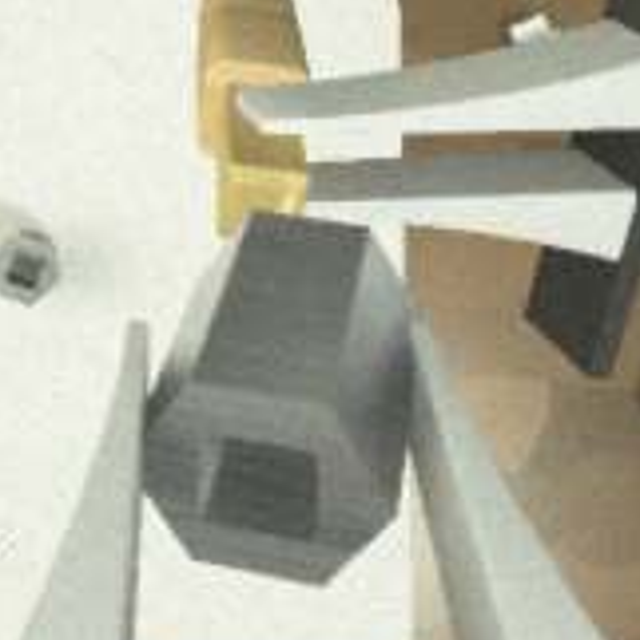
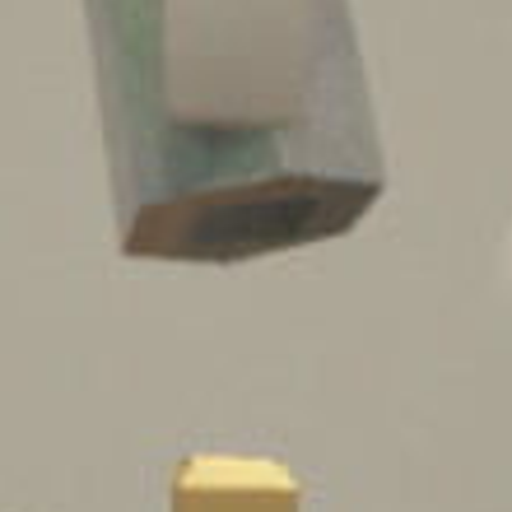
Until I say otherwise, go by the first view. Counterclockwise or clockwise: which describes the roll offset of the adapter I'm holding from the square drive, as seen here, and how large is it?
Counterclockwise, 8.2°.
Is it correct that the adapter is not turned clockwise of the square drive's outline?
Yes
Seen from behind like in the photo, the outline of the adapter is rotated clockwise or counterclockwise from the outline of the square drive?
counterclockwise
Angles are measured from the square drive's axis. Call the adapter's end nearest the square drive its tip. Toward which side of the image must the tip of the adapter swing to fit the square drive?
Left
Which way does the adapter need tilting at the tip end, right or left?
Left
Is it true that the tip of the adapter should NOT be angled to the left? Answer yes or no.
no
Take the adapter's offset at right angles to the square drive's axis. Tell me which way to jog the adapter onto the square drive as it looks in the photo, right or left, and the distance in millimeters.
Left, 5 millimeters
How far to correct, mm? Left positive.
5 mm
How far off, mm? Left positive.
-5 mm
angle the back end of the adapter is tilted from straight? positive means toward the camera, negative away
-5.4°
